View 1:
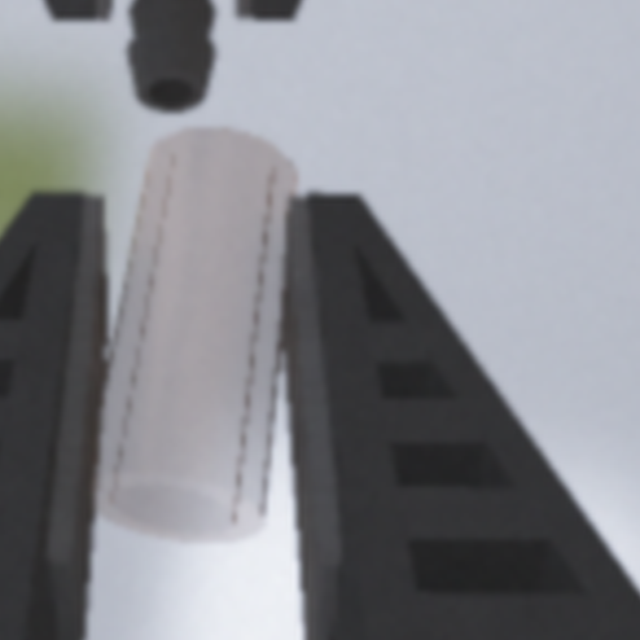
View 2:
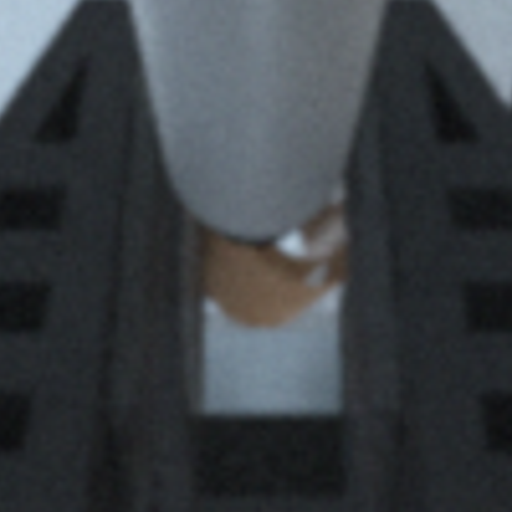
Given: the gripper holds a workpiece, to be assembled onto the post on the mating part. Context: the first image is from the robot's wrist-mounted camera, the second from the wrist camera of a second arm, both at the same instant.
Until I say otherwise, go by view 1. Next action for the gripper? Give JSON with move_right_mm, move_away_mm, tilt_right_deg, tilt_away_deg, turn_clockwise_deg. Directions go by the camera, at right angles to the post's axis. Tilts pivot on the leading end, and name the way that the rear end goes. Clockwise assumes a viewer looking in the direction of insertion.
{"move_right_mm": -4.9, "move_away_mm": -1.4, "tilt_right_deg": 8, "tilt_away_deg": 0, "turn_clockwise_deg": 0}
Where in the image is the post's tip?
(170, 92)
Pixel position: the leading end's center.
(222, 168)
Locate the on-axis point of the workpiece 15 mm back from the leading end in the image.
(200, 323)
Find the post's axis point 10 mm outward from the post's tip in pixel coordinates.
(168, 184)
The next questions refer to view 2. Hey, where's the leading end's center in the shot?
(309, 200)
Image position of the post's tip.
(254, 200)
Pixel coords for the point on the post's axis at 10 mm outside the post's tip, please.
(254, 223)
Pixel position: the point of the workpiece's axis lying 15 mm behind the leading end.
(283, 231)
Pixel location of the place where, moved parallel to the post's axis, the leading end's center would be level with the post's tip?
(313, 182)
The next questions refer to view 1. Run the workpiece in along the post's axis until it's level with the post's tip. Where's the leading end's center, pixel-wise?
(221, 101)
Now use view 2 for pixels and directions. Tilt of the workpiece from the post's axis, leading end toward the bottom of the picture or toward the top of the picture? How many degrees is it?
Down, 0.2 degrees
